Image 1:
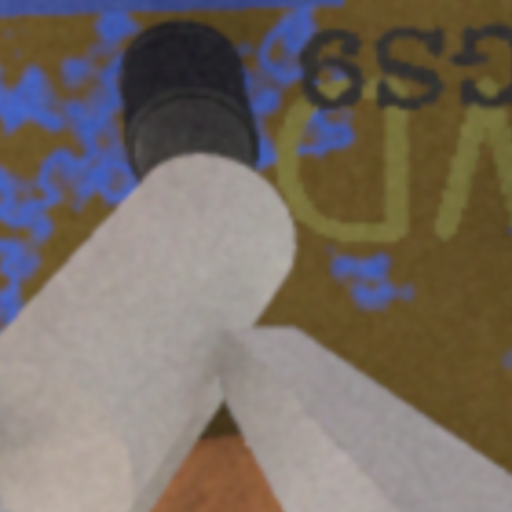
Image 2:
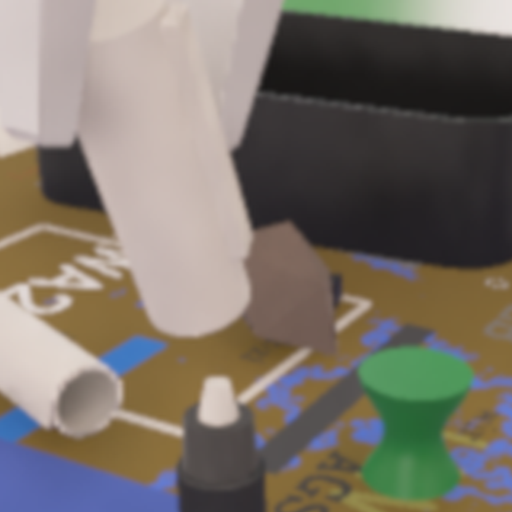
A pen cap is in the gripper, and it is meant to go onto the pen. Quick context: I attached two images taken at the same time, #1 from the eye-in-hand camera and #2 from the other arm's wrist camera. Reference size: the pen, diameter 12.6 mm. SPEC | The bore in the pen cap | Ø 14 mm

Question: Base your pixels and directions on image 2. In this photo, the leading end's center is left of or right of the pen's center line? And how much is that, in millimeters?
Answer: 2 mm left

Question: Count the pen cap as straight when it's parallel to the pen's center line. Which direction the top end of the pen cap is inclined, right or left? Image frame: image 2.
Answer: It is inclined to the left.

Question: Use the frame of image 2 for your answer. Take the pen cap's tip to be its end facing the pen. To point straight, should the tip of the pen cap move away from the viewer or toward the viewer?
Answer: toward

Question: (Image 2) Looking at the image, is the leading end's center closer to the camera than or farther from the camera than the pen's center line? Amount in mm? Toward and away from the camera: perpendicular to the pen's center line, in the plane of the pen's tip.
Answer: 2 mm farther

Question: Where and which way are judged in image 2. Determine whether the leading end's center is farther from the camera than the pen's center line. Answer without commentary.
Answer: yes
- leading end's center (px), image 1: [212, 229]
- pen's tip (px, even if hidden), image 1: [201, 202]
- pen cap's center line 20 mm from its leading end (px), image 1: [147, 310]
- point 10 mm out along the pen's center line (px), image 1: [207, 241]
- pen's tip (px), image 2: [217, 382]
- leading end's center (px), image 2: [199, 301]
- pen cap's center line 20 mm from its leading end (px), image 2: [163, 196]
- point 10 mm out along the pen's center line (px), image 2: [214, 325]
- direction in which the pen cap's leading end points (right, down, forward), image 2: [0.12, 0.68, 0.73]
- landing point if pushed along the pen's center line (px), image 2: [203, 377]
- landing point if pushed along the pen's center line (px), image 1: [203, 177]

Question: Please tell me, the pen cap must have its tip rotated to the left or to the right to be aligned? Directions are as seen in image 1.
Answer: To the left.

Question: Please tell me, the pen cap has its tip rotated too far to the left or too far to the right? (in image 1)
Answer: Too far to the right.
